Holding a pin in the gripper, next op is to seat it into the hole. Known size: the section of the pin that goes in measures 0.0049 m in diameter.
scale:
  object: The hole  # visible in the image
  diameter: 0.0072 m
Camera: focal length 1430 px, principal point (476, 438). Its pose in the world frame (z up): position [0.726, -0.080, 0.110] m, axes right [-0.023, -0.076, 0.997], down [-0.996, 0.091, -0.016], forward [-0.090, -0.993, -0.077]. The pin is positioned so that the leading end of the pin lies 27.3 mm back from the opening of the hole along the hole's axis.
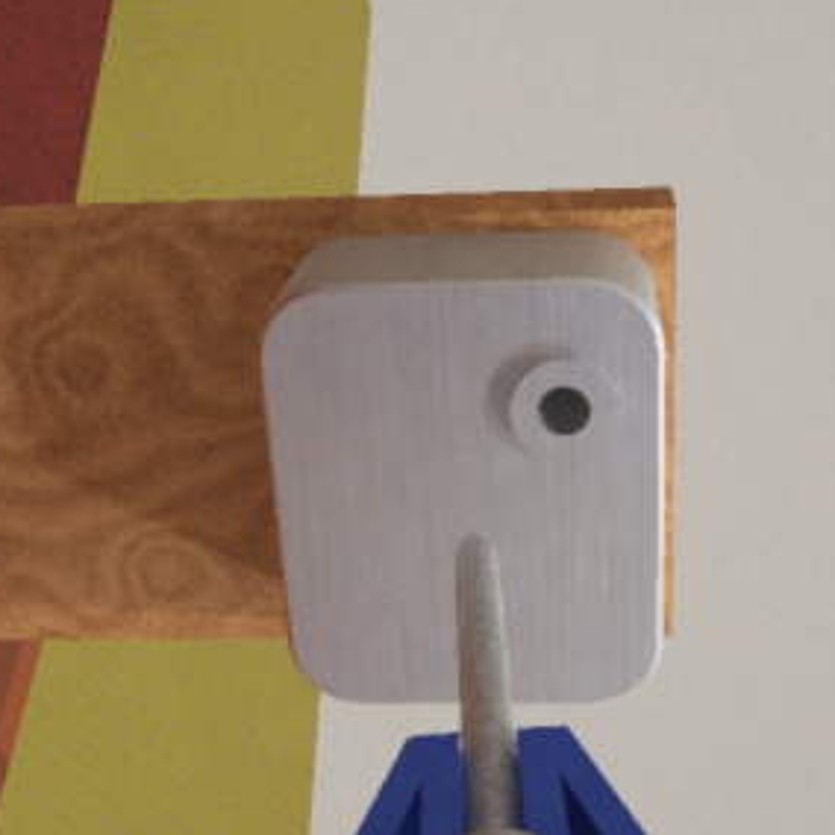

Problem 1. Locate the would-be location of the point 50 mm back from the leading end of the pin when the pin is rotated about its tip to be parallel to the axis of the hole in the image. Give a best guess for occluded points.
(435, 790)
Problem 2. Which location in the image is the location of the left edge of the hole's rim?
(537, 409)
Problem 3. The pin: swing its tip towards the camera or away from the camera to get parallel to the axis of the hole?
towards
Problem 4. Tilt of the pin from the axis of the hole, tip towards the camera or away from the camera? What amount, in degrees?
away, 2°
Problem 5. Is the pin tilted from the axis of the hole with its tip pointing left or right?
left
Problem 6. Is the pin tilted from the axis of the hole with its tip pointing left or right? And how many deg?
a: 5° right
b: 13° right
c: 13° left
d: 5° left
d
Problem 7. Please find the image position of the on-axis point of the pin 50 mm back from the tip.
(490, 777)
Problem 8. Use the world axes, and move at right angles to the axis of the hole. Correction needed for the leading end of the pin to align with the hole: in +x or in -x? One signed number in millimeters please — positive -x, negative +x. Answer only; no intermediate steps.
-3.8
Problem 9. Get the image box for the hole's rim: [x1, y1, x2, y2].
[537, 386, 590, 435]
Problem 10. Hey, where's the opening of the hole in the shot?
(564, 411)
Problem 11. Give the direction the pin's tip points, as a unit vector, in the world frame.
[0.29, -0.95, -0.10]
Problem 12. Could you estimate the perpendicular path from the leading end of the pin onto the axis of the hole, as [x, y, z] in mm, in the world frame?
[3.8, 1.2, 10.6]
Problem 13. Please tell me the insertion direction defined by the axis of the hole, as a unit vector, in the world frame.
[0.31, -0.95, 0.00]
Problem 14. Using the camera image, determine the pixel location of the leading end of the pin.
(473, 530)
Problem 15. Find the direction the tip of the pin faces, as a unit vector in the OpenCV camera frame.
[-0.03, -0.37, 0.93]
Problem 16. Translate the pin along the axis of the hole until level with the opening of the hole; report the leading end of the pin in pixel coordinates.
(486, 439)
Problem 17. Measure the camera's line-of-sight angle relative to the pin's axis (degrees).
25°
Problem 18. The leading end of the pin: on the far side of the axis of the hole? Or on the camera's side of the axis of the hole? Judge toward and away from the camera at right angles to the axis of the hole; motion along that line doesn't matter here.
far side
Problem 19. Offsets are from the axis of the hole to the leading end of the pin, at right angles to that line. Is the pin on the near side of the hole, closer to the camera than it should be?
No
